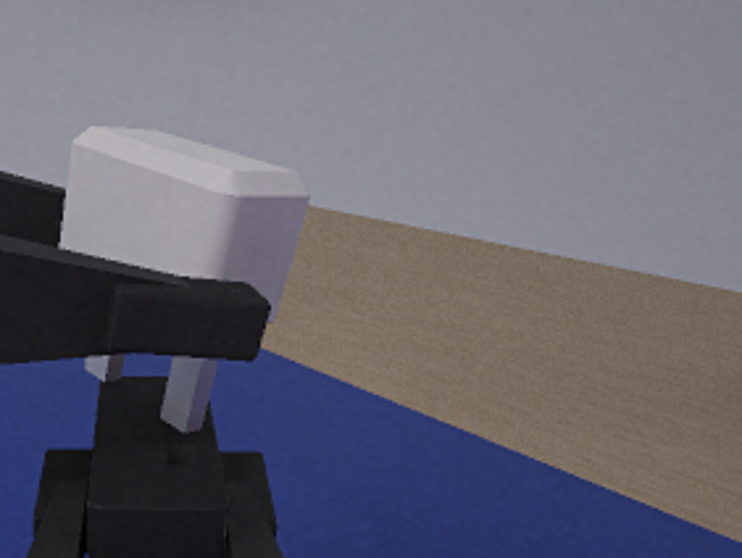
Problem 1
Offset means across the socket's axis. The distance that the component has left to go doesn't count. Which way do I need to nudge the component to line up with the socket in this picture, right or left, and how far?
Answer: Right, 7.1 mm
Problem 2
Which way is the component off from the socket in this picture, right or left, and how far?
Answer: Left, 7.1 mm
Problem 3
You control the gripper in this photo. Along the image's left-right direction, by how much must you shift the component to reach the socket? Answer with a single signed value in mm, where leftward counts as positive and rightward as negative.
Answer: -7.1 mm
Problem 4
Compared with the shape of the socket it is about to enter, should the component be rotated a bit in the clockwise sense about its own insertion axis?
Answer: Yes
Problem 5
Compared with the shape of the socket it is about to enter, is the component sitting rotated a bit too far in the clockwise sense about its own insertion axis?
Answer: No
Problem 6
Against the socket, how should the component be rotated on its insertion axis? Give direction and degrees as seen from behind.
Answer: Clockwise 40°
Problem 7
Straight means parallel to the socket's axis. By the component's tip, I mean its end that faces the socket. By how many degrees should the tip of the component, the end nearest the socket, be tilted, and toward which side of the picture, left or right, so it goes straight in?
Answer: 9° to the right
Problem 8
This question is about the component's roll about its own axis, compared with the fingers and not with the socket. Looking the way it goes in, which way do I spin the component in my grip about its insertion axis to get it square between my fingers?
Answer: Clockwise
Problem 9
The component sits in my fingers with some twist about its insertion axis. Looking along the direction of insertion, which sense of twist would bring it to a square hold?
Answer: Clockwise
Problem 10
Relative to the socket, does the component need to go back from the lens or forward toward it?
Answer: Forward toward the lens, 6.3 mm.
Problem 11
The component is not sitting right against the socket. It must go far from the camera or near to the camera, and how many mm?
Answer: Near to the camera, by 6.3 mm.
